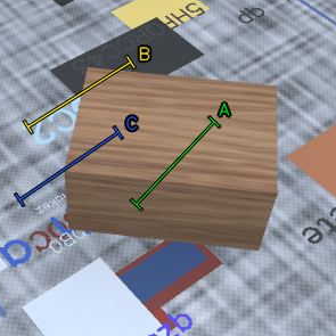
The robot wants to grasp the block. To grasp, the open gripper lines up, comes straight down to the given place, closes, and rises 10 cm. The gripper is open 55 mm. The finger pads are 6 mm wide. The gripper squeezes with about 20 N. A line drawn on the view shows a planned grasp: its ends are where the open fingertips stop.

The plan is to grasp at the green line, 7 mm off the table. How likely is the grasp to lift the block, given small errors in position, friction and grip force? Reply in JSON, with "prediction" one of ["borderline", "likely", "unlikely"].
{"prediction": "unlikely"}
